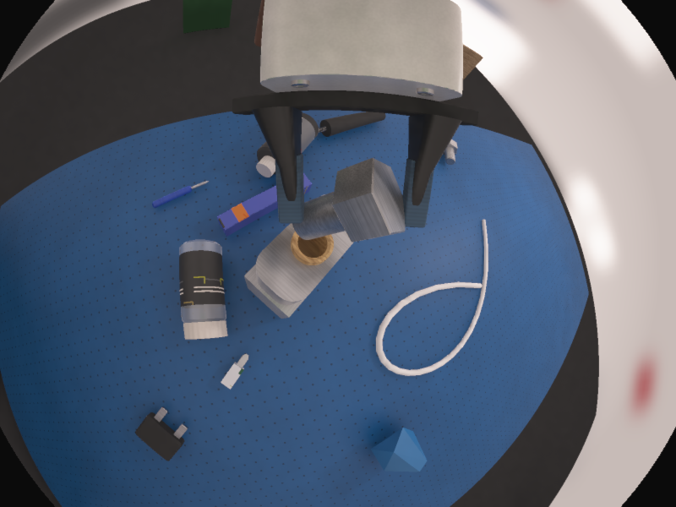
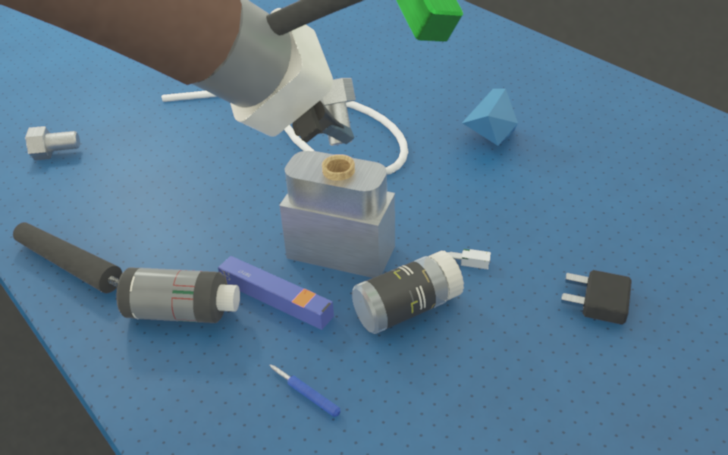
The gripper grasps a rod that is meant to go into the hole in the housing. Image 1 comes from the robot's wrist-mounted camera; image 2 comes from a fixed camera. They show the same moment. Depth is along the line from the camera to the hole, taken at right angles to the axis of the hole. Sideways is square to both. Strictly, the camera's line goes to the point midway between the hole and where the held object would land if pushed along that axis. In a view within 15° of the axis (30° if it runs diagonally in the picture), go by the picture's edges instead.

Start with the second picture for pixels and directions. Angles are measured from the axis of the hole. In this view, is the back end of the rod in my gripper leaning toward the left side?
Yes

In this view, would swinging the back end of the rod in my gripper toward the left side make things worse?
Yes

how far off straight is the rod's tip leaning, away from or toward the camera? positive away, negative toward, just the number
-34.2°

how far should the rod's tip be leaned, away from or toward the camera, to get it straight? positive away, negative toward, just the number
+34.2°

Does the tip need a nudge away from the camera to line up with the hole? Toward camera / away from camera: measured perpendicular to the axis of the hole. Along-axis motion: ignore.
Yes

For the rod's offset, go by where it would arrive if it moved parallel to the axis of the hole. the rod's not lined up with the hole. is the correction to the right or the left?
to the left

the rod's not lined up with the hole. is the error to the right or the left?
to the right
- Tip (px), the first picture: (302, 222)
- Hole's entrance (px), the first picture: (313, 242)
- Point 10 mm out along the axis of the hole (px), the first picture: (317, 235)
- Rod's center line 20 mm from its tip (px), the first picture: (338, 211)
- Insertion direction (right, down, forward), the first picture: [-0.32, 0.28, 0.90]
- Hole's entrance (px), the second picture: (338, 164)
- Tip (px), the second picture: (341, 143)
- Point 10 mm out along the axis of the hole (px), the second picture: (337, 152)
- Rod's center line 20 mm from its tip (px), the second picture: (336, 115)
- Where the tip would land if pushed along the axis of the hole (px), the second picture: (343, 172)
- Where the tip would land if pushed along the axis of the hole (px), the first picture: (294, 240)
